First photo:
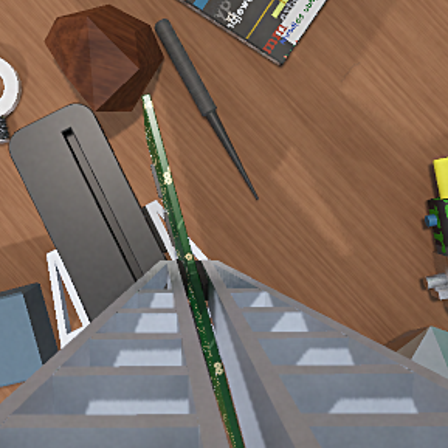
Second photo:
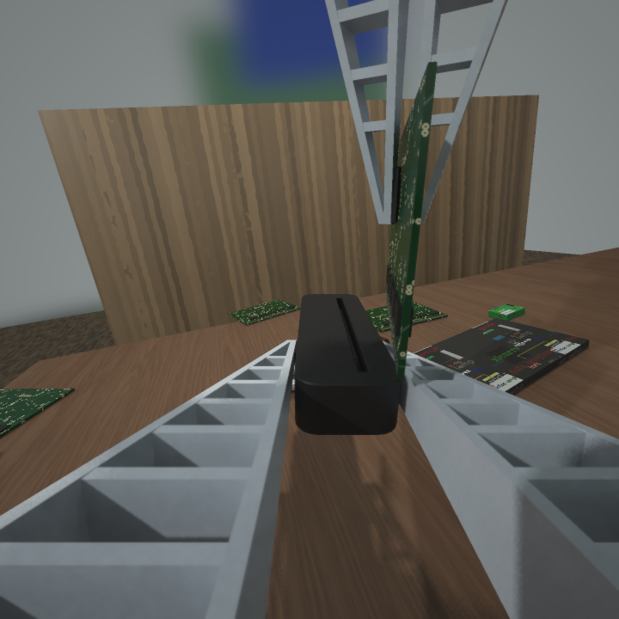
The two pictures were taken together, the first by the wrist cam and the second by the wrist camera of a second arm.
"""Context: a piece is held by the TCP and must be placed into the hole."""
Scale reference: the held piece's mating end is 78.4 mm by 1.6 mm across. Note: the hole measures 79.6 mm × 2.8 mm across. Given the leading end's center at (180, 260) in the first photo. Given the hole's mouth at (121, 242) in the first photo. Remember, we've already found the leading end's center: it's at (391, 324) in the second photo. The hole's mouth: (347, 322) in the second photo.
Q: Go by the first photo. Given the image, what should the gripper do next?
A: Twist the piece 11.3° counterclockwise, as seen from its tail end. Shift the piece 19 mm left and 5 mm toward the top of the picture. Then slide it straight in.
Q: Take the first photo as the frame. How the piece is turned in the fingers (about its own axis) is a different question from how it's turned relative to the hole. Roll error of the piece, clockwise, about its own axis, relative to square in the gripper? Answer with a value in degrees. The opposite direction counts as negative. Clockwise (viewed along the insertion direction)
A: -14.4
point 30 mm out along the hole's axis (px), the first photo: (115, 249)
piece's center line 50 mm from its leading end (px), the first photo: (192, 281)
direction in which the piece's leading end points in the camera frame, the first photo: [0.02, 0.00, 1.00]
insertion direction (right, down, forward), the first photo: [0.02, 0.00, 1.00]
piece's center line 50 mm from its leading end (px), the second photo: (404, 175)
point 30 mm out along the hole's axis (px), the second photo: (350, 248)
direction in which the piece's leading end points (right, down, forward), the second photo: [0.00, 0.95, 0.30]
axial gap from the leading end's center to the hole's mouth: 4 mm
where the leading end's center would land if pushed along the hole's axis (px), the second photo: (390, 334)
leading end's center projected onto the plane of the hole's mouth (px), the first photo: (180, 258)
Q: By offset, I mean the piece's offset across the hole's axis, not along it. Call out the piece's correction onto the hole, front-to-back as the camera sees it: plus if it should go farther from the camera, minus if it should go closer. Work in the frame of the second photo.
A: +10 mm
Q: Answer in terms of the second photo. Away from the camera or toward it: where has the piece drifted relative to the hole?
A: Toward it
